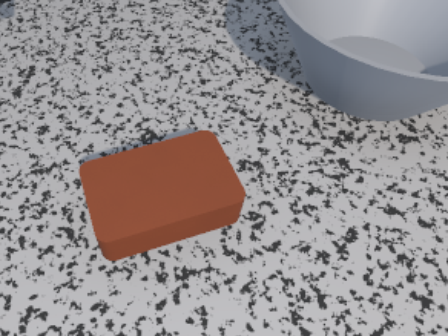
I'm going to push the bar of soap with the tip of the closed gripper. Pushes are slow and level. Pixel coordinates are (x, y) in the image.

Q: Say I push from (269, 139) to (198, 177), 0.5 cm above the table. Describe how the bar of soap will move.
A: It slides along with almost no turn.
